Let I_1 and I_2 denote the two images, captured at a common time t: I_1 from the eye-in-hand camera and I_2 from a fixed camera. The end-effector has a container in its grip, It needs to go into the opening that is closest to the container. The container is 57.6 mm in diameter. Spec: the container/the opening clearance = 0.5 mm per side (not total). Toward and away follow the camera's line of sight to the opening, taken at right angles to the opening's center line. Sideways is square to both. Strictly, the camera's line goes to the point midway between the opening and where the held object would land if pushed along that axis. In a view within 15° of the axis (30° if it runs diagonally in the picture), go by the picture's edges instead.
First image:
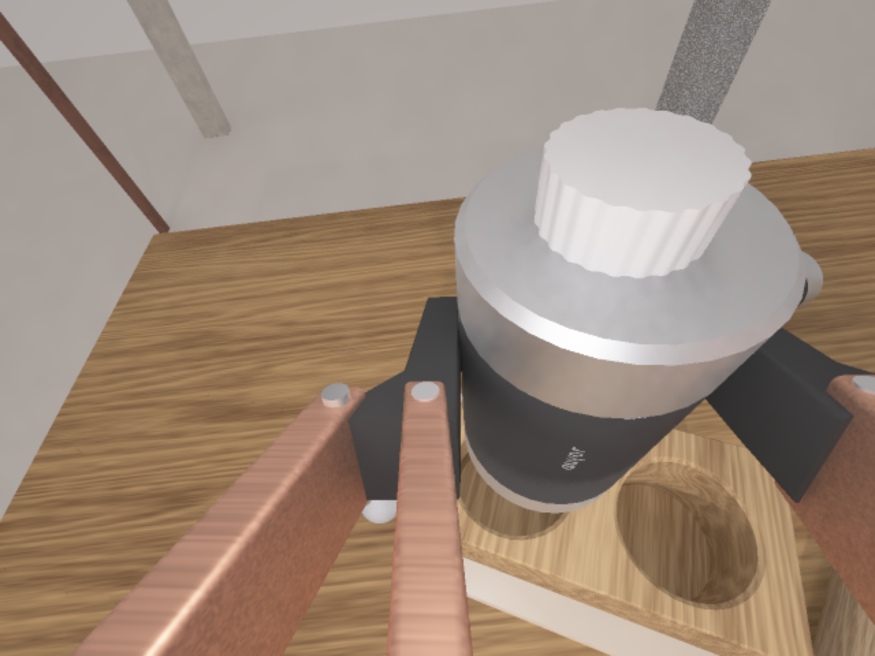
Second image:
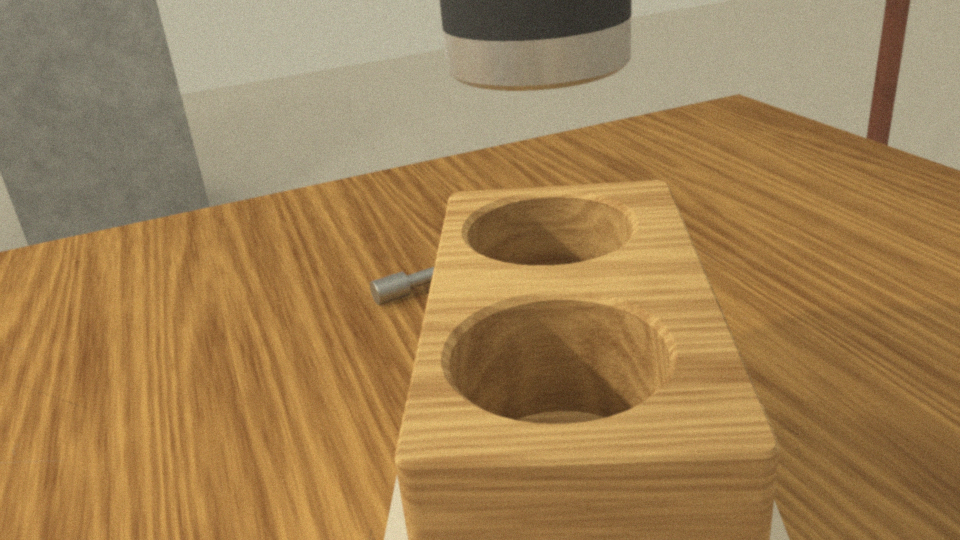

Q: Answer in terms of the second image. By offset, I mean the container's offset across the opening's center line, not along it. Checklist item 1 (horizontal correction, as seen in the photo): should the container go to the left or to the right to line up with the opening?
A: Right
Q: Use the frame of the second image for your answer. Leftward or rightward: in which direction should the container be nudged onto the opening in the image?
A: Rightward
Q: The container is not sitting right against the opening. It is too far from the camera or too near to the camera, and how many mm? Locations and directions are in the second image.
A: Too near to the camera, by 6.1 mm.
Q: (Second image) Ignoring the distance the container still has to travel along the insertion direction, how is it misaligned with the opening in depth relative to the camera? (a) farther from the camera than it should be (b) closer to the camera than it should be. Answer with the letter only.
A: b
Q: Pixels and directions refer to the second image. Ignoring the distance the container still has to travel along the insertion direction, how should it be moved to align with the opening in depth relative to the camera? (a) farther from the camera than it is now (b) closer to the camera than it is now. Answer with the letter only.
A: a
